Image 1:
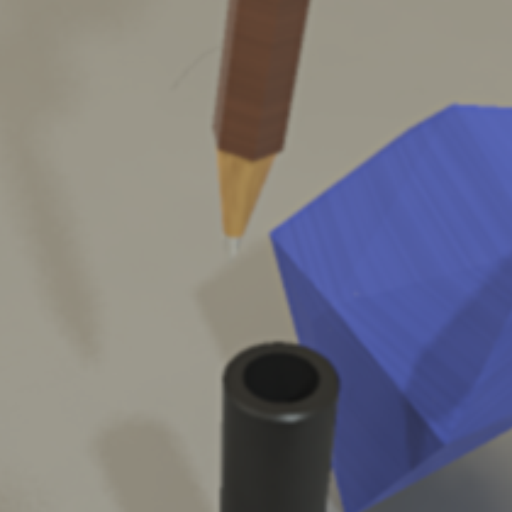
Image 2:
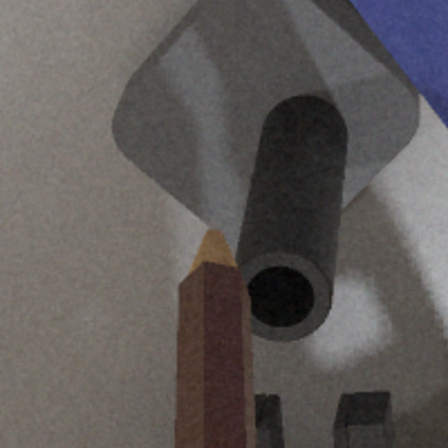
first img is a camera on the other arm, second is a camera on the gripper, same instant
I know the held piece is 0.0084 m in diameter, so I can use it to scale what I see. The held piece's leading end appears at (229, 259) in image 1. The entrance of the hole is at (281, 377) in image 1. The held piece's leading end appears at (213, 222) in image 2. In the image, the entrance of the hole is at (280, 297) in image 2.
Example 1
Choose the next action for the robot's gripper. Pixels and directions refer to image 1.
Swing the held piece's back end 6° left and 3° away from the camera, pivoting on its leading end. Shift the held piece 7 mm right and 14 mm toward the camera. Then slide it straight in.
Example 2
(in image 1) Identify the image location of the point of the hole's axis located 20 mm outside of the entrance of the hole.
(290, 233)
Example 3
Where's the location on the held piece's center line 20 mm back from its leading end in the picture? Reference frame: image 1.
(251, 116)
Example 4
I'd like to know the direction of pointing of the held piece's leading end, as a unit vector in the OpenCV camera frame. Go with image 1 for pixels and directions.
[-0.14, 0.69, 0.71]
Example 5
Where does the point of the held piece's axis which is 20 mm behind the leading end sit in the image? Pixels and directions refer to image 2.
(214, 304)
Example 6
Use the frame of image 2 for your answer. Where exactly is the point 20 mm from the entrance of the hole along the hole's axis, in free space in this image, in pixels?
(268, 374)
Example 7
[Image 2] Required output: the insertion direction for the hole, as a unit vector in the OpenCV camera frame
[0.11, -0.54, 0.83]
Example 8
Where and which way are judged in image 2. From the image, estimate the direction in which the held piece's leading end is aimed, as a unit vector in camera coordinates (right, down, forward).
[0.00, -0.58, 0.81]
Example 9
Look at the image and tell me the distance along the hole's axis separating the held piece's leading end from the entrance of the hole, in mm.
6
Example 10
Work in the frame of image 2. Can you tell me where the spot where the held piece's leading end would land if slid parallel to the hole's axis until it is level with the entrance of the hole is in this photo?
(219, 201)
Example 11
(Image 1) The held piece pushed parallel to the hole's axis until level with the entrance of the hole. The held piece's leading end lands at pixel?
(228, 300)
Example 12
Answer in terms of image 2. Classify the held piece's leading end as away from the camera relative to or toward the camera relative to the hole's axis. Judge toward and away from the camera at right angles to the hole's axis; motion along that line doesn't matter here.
toward
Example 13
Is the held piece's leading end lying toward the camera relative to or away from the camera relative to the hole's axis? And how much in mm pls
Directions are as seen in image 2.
12 mm toward
